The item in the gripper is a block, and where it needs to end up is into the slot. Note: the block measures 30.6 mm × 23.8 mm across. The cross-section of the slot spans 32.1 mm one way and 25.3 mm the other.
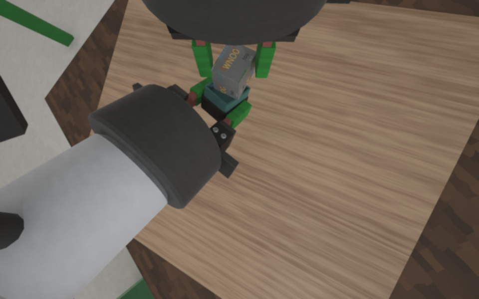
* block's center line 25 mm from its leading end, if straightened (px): (241,55)
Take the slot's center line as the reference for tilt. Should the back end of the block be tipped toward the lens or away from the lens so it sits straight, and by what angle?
Away from the lens, 18°
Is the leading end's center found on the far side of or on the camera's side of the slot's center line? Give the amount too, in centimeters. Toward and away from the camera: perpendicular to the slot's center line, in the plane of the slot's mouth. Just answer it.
far side, 0.14 cm
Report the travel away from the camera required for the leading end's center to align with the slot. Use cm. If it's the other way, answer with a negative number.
-0.14
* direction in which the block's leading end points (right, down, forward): [-0.03, 0.22, 0.98]
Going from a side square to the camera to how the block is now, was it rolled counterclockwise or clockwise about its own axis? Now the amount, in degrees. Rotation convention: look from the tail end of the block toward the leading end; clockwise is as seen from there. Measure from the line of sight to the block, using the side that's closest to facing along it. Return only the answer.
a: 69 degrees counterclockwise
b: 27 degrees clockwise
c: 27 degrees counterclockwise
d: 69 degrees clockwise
b
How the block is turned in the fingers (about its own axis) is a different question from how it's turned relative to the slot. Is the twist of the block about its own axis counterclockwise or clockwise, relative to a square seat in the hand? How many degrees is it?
clockwise, 28 degrees
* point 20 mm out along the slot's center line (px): (233,68)
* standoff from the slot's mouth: 0.78 cm
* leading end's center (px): (234,80)
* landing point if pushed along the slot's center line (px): (232,87)
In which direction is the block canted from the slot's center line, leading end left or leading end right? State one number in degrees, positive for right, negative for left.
+10
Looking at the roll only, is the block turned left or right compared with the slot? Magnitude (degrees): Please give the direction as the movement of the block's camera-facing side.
right, 15 degrees
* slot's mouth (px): (228,87)
